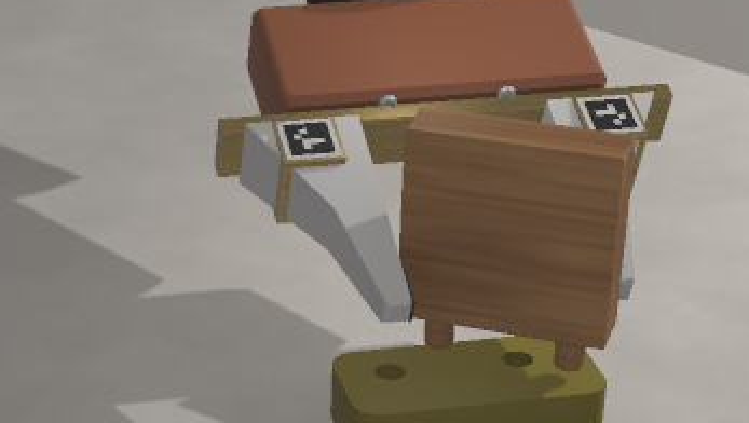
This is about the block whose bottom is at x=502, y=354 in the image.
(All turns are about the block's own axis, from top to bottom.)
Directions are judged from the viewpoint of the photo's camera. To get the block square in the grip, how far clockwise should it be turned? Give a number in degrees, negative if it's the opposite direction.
-31
